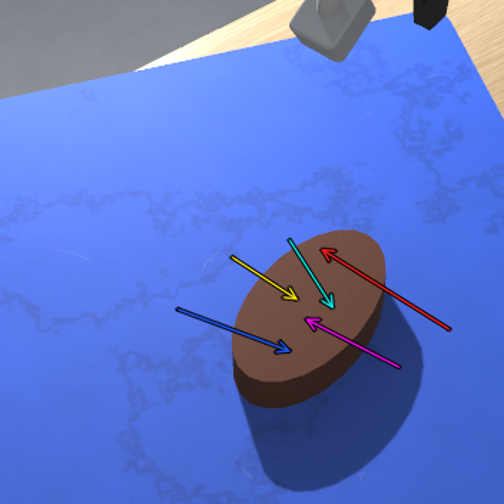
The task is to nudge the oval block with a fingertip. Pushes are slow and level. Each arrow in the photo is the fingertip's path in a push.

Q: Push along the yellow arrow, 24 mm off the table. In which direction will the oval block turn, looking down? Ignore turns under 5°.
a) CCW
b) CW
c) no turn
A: c
